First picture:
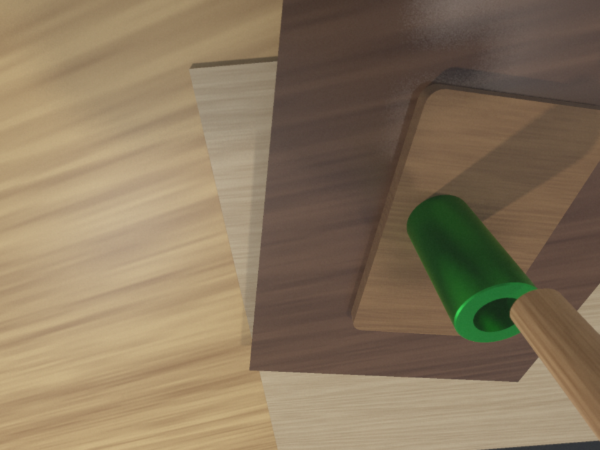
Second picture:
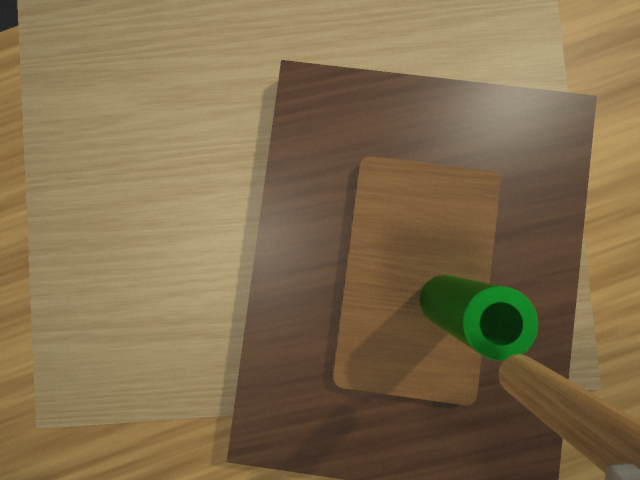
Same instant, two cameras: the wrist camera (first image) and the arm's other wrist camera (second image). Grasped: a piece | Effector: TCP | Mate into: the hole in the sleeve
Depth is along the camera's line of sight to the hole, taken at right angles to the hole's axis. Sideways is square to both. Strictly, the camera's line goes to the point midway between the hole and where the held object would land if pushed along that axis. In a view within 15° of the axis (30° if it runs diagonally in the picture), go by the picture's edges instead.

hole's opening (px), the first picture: [498, 315]
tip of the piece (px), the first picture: [534, 305]
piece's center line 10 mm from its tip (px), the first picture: [563, 340]
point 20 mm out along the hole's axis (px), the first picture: [544, 385]
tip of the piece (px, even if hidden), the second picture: [517, 374]
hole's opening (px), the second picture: [501, 323]
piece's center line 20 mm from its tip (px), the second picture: [574, 413]
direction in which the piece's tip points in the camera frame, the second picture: [0.03, 0.01, 1.00]
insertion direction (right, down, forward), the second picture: [0.02, 0.04, 1.00]
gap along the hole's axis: 7.9 mm
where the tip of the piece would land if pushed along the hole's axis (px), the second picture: [501, 363]
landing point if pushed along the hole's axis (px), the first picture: [515, 281]

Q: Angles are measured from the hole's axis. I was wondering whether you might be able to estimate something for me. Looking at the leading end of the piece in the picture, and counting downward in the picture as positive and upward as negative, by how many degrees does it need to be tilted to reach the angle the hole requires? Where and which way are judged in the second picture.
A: +1.7°

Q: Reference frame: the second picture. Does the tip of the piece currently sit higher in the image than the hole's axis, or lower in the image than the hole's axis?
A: lower

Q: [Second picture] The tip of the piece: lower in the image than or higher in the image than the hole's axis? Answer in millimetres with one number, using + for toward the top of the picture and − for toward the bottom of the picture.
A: -11.0

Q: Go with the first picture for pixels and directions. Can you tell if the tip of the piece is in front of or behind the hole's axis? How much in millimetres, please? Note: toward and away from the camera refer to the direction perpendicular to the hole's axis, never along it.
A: 9.4 mm in front

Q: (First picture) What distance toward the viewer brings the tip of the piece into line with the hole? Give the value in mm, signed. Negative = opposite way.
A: -9.4
